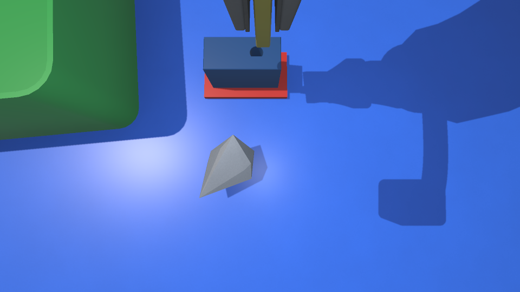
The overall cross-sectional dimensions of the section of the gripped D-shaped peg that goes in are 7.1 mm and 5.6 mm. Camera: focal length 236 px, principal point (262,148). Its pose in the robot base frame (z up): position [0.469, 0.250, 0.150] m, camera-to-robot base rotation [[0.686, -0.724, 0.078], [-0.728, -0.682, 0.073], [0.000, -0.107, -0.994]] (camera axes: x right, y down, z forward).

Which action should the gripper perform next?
Shift the gripped D-shaped peg 3.6 mm to the left and 7.3 mm further from the camera. Then slide it straight in.

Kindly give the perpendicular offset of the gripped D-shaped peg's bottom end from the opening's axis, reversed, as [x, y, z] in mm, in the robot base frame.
[2.7, 7.6, 0.0]

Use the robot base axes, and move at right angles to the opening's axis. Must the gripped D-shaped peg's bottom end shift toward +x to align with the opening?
yes

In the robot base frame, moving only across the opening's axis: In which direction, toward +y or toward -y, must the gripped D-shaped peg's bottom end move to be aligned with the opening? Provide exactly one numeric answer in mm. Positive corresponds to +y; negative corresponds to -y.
7.6

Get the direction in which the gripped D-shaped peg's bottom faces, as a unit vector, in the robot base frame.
[0.00, -0.02, -1.00]
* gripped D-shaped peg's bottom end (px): (263,43)
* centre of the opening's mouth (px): (256,52)
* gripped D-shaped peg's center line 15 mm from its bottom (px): (262,23)
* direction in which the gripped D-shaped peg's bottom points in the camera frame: [0.01, 0.12, 0.99]
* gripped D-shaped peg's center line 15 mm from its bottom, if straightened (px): (263,24)
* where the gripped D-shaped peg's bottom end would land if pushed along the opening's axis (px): (262,64)
